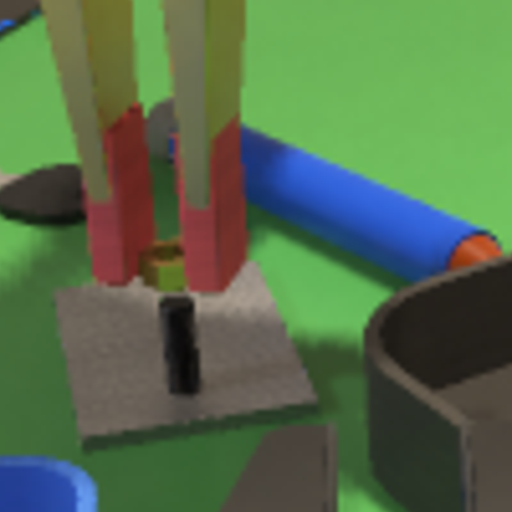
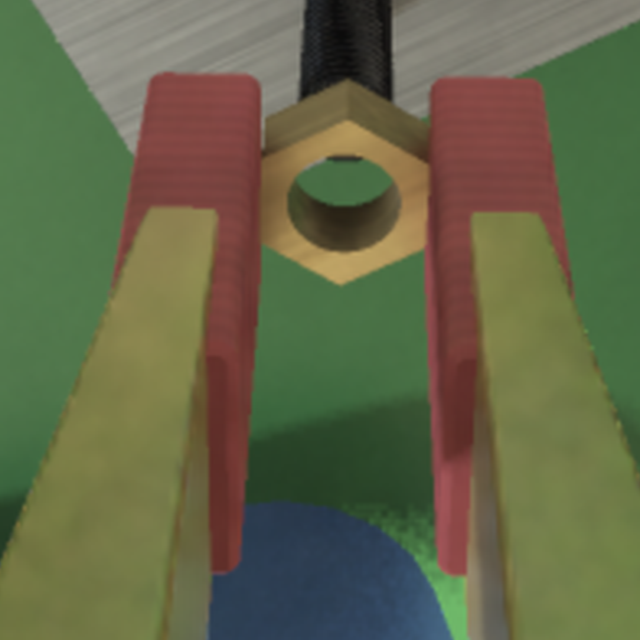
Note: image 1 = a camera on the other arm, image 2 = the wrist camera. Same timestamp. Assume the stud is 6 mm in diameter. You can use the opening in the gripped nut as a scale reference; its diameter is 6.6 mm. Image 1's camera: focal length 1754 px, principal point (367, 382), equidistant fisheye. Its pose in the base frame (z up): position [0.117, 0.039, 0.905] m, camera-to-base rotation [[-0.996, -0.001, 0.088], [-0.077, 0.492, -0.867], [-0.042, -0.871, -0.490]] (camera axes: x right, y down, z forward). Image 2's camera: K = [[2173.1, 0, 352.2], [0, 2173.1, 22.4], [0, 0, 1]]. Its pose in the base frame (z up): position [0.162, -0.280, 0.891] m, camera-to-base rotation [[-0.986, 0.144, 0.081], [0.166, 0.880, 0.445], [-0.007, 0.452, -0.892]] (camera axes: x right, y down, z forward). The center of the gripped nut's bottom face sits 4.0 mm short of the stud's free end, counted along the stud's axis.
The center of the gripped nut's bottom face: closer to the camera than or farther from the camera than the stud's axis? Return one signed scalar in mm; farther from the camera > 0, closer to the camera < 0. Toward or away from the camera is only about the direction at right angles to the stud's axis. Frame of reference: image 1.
-0.2
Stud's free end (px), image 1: (176, 301)
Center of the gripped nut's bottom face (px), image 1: (173, 279)
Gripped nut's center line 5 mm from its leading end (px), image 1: (170, 252)
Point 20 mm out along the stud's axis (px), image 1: (164, 190)
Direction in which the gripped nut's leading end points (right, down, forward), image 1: [0.04, 0.87, 0.49]
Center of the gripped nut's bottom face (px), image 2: (344, 158)
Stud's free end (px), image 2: (345, 123)
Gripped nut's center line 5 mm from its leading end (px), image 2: (343, 203)
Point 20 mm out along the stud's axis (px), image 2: (341, 310)
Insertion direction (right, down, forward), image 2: [0.01, -0.45, 0.89]
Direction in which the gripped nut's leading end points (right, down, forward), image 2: [0.00, -0.45, 0.89]
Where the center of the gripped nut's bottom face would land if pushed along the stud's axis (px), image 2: (345, 125)
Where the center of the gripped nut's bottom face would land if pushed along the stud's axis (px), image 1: (175, 301)
